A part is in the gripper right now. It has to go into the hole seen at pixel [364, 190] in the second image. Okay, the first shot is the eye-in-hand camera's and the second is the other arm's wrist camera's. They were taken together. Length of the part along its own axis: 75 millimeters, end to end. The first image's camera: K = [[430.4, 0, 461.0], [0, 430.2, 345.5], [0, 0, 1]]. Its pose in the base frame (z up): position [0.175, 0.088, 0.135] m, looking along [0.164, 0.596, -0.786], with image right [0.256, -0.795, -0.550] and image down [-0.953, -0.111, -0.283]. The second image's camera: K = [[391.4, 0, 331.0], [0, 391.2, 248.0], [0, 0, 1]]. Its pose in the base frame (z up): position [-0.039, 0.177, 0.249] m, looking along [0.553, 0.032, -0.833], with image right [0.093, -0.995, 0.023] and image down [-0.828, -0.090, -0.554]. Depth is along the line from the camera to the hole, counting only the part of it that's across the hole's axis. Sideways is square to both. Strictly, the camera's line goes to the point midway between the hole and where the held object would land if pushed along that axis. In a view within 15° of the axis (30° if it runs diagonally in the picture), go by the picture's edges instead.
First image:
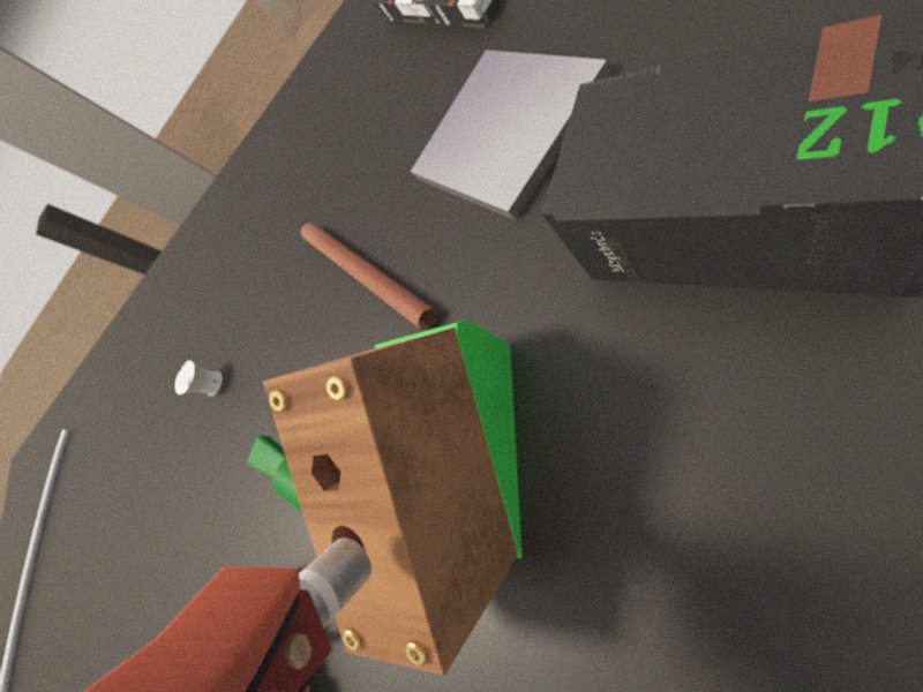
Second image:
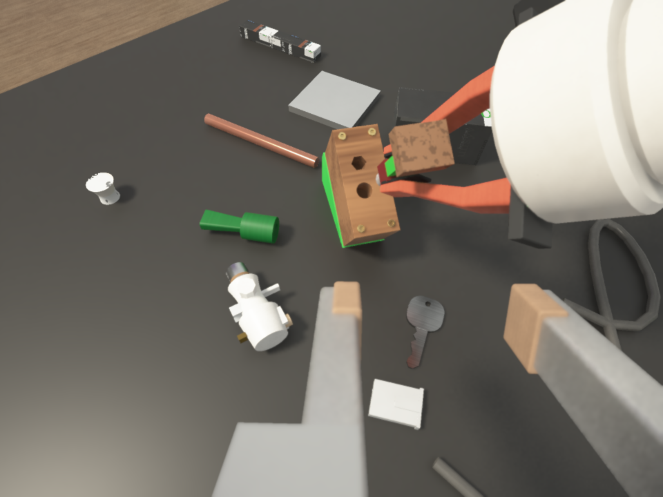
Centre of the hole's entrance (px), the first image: (348, 547)
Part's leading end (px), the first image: (353, 558)
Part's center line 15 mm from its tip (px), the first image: (296, 614)
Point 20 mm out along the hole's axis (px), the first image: (278, 605)
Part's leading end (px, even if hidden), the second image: (383, 179)
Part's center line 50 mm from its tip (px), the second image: (407, 159)
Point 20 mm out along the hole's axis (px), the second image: (371, 182)
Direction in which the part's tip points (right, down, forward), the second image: [-0.12, 0.03, 0.99]
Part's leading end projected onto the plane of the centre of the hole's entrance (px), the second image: (380, 183)
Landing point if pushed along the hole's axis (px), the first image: (379, 536)

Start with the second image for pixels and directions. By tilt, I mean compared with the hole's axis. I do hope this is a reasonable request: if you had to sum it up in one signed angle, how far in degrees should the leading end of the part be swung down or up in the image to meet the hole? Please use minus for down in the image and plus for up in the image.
-4.3°

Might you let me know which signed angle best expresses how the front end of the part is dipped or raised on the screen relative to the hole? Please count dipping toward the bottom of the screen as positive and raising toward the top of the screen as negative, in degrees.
-4.3°

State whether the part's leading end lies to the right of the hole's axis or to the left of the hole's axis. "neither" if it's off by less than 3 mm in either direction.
Right

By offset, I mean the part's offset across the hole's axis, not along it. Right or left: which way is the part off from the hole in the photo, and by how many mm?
Right, 11 mm

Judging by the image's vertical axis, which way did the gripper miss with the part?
Up

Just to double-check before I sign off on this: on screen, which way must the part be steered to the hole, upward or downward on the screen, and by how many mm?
Downward, 5 mm

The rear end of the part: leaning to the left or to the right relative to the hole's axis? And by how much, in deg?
Left, 0.4°
